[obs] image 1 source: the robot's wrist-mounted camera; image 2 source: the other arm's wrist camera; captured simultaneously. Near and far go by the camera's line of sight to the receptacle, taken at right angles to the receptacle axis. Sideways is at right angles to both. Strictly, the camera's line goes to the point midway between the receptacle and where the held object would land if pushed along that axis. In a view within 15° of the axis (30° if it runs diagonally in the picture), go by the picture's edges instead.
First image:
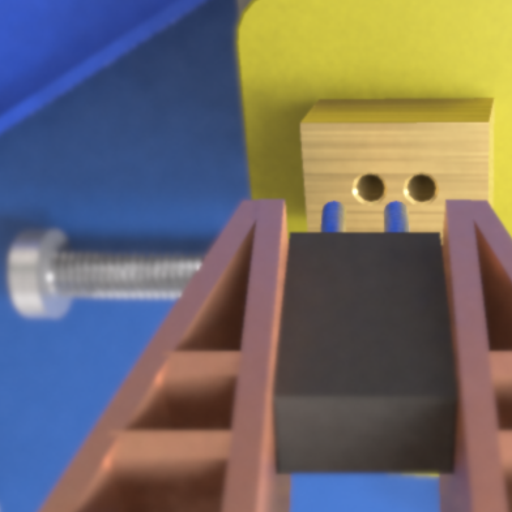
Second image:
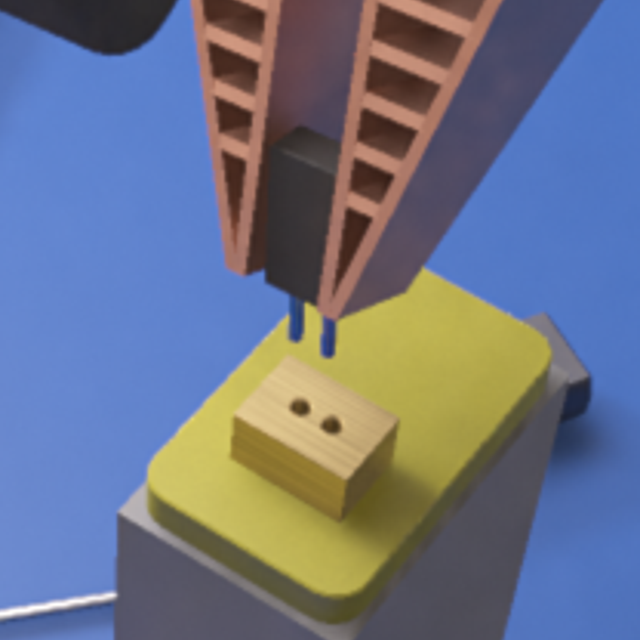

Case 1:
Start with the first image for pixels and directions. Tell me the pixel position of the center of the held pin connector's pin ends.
[365, 211]

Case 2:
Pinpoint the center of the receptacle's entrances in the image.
[395, 189]

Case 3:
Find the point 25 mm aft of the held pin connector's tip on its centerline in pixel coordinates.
[365, 393]

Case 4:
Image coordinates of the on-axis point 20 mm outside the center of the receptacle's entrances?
[364, 264]

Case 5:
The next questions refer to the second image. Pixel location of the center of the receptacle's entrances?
[316, 415]

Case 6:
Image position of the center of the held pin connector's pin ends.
[311, 345]

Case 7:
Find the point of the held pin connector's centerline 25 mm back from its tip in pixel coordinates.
[320, 182]

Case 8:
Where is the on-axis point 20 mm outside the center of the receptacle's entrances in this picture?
[329, 318]

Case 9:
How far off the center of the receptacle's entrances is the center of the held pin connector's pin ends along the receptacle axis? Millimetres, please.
18.3 mm

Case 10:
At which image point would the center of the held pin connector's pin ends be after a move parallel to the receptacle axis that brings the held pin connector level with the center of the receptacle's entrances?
[300, 434]

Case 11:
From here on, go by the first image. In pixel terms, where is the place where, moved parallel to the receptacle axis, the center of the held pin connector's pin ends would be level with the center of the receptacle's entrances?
[393, 149]

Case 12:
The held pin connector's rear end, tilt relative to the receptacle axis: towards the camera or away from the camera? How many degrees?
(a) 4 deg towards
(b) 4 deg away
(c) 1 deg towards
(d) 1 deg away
b

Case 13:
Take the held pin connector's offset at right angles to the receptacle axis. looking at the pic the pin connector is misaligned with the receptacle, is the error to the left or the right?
to the left

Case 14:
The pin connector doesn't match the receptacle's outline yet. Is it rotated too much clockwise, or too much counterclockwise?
It's rotated too much clockwise.

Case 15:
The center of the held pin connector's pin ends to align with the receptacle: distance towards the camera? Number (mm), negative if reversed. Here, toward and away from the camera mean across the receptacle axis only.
-3.6
